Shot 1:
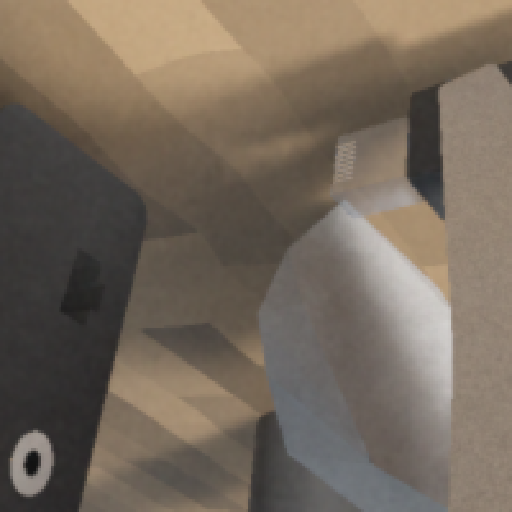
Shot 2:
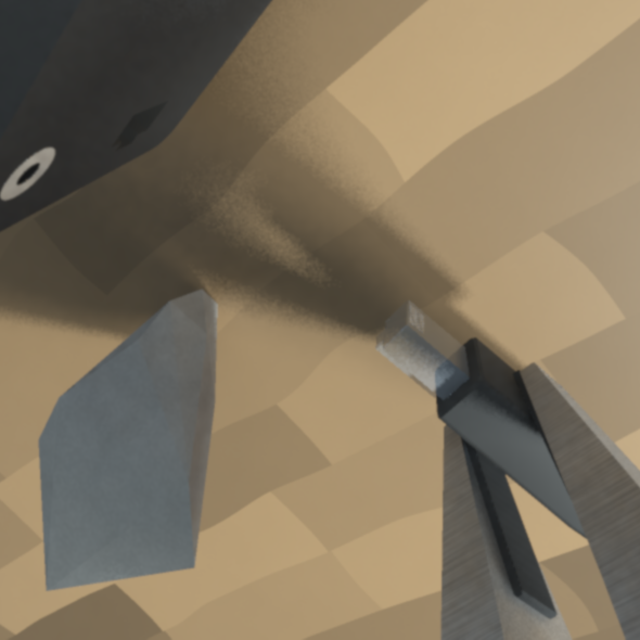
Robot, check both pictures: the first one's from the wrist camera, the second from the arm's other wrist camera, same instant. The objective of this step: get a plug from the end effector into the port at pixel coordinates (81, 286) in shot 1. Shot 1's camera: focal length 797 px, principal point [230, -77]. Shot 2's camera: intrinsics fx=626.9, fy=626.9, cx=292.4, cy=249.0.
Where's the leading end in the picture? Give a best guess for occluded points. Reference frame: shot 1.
[344, 177]

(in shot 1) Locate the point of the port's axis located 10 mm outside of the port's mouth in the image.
[120, 279]

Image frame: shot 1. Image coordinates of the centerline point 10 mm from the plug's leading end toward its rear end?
[397, 162]

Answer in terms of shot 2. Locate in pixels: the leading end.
[395, 323]

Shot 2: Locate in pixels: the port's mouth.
[141, 122]

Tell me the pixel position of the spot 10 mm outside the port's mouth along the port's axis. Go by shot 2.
[186, 165]

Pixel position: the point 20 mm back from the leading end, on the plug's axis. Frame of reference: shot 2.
[475, 390]

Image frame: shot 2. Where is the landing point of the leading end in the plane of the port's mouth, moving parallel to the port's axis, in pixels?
[168, 111]

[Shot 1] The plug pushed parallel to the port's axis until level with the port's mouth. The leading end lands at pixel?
[99, 232]

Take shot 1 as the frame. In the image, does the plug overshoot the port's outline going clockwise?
Yes.

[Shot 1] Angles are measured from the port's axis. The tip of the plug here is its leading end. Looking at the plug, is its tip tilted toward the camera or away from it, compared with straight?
away

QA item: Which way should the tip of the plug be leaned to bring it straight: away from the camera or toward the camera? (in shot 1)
The tip should be leaned 2° toward the camera.

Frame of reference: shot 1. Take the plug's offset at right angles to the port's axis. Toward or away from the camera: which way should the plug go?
Toward the camera

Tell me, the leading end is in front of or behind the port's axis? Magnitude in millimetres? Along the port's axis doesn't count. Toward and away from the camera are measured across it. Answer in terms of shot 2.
behind, 9.9 mm

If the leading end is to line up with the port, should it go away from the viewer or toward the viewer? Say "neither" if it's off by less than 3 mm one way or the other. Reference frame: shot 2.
toward
